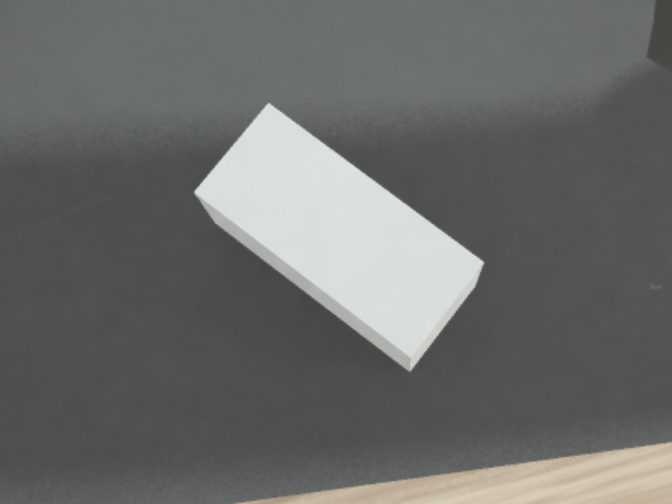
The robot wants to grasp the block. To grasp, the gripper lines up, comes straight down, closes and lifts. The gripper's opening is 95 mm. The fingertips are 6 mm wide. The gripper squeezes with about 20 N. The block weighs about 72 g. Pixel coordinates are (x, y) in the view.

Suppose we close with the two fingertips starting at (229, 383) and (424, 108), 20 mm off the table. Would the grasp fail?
No
